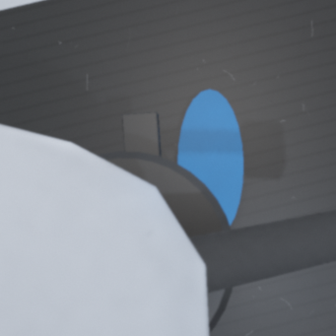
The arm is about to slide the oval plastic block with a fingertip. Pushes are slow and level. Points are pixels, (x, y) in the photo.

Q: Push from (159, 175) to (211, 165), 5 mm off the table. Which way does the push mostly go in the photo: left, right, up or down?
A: right

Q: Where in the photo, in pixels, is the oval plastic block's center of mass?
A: (210, 164)

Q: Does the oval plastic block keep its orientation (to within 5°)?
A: Yes.
